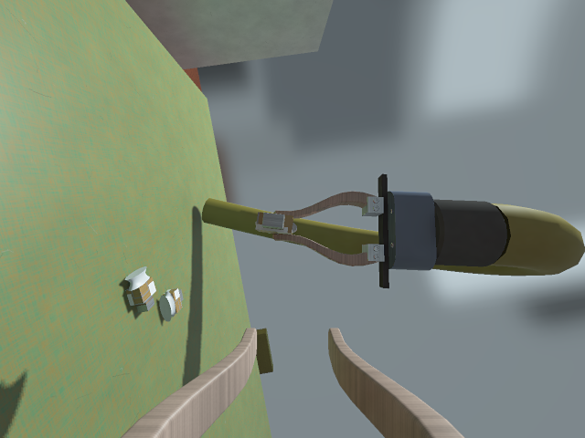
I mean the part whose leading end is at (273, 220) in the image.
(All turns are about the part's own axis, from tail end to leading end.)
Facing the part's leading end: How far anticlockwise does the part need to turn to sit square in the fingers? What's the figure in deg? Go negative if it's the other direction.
4
